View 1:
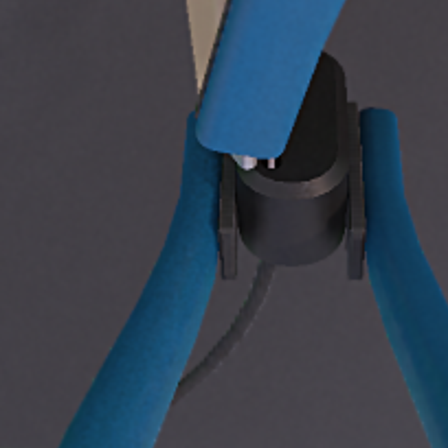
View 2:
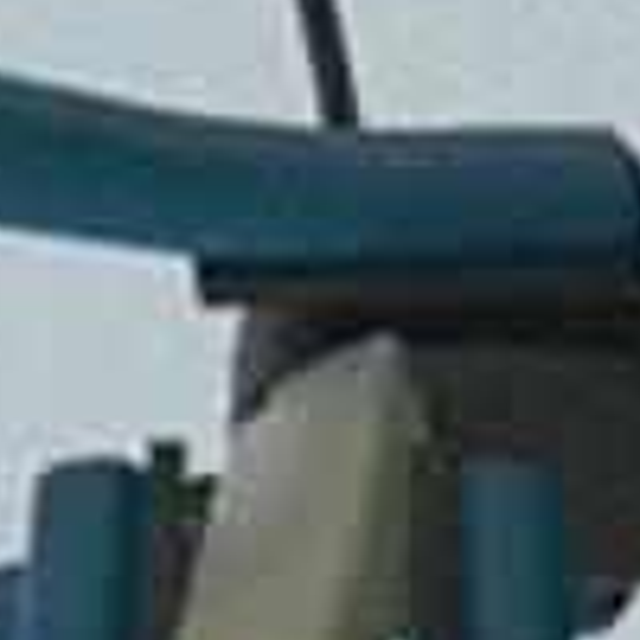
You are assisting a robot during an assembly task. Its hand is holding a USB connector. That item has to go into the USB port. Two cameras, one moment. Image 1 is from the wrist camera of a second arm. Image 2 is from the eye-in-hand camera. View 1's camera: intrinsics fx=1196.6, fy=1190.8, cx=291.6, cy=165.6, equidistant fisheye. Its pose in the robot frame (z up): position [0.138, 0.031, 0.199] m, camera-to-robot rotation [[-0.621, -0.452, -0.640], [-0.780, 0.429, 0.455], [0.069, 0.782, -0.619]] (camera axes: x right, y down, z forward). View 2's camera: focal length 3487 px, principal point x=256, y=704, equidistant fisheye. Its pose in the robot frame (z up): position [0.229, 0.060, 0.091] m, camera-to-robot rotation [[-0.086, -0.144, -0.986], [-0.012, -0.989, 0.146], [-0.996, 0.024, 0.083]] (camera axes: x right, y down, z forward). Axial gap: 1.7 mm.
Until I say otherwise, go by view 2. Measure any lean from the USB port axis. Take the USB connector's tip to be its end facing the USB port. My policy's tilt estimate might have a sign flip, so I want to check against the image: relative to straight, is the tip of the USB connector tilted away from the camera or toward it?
The tip is tilted away from the camera.
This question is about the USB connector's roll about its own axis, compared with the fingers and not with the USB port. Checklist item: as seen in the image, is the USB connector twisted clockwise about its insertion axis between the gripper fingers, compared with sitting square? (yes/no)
No
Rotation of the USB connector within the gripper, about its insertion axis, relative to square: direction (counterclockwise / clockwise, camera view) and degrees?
counterclockwise, 31°
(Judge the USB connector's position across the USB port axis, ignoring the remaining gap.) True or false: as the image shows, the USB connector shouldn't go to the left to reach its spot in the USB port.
True
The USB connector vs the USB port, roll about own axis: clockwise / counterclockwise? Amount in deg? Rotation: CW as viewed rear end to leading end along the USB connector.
Counterclockwise, 31°
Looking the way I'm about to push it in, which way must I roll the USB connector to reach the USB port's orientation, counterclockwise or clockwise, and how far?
Clockwise, 31°.
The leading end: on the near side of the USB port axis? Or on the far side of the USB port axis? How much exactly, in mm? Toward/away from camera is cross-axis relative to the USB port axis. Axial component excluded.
Near side, 4.6 mm
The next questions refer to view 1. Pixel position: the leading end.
x=236, y=146
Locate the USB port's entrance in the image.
x=272, y=145
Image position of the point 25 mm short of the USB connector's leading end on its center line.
x=222, y=14
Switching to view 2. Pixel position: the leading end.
x=338, y=378
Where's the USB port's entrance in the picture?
x=370, y=440
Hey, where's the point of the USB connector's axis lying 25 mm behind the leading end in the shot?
x=294, y=586
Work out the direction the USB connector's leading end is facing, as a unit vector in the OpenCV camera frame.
[0.10, -0.48, 0.87]
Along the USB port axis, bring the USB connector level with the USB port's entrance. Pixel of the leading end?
x=338, y=365
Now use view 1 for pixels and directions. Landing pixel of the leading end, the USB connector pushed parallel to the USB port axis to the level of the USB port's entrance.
x=236, y=155
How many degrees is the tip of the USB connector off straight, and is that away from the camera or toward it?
5°, away from the camera
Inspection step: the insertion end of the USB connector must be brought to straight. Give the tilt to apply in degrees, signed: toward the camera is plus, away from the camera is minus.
5°
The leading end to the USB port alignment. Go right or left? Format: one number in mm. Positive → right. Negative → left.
4.6
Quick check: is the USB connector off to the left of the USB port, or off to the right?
It's off to the left.
